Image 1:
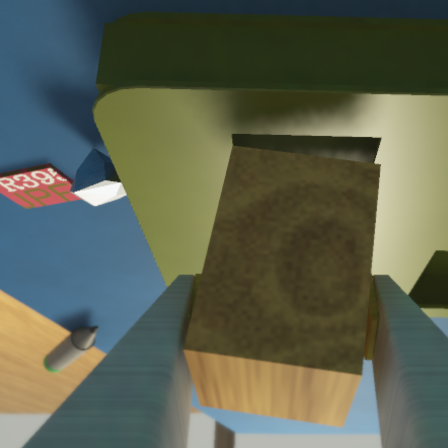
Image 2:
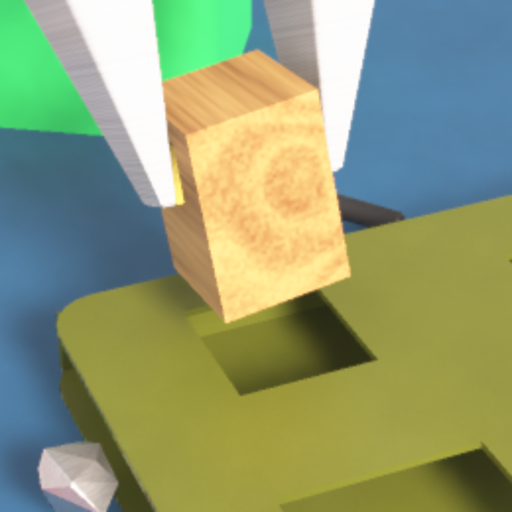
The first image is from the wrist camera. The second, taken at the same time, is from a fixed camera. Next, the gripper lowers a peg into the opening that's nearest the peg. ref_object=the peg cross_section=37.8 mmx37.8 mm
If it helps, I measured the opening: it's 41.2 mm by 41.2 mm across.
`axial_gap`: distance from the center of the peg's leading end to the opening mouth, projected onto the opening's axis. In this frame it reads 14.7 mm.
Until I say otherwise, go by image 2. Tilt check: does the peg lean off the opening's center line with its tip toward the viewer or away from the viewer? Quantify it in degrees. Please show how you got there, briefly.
If it were straight, the peg would be seen about 56° from end-on
It's seen about 61° from end-on
Its rear end leans 61 - 56 = 5° away from the viewer, so its tip points toward the viewer
=> Toward, 5°
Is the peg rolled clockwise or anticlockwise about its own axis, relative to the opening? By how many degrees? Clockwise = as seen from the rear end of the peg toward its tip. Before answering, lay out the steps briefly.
Across its tip, its midline runs from (199, 294) to (319, 249)
Matched to the opening, that would run from (198, 294) to (320, 249)
So it's rolled about 1° anticlockwise
=> Anticlockwise, 1°
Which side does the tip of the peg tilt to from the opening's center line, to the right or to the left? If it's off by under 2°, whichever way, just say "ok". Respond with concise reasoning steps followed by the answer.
Tip at (260, 271)
50 mm back along its center line: (228, 112)
If it were straight, that would be at (261, 116)
The difference has a component of 33.5 px to the left
At about 3.73 px/mm, that's 33.5 / 3.73 = 9.0 mm
Its rear end leans asin(9.0 / 50) = 10° that way, so its tip points to the right
=> Right
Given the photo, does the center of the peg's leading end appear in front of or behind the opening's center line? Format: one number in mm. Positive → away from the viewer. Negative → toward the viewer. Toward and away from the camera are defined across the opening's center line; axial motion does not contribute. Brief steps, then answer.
Image 2: tip at (260, 271), opening at (277, 335)
Image 1: tip at (302, 199), opening at (302, 174)
Let g be the gap along the axis, d the offset away from image 2's camera, and s the offset to the right in image 2
s ≈ -5.2 mm
In image 2 it looks 17.6 mm out along the axis: 0.8 g + 0.6 d = 17.6
In image 1 it looks 7.0 mm out along the axis: 0.86 g - 0.45 d + 0.24 s = 7.0
Solving: g = 14.7 mm, d = 9.7 mm
=> 9.7
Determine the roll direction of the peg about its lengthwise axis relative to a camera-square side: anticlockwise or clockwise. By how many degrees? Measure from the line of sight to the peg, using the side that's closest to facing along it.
Anticlockwise, 19°
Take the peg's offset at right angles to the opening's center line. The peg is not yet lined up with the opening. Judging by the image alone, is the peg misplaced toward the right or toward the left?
Toward the left
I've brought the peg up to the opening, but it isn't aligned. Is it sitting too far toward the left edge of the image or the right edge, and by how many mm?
The left edge, 5.2 mm
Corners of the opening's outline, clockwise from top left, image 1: (231, 133), (382, 137), (361, 207), (238, 204)
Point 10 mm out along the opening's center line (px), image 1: (302, 203)
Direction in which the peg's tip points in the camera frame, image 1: [0.15, -0.86, 0.48]
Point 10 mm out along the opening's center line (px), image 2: (278, 306)
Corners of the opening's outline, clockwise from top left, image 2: (182, 311), (311, 280), (378, 359), (240, 396)
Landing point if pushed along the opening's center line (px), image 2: (259, 314)
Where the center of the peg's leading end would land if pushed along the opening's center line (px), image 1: (302, 154)
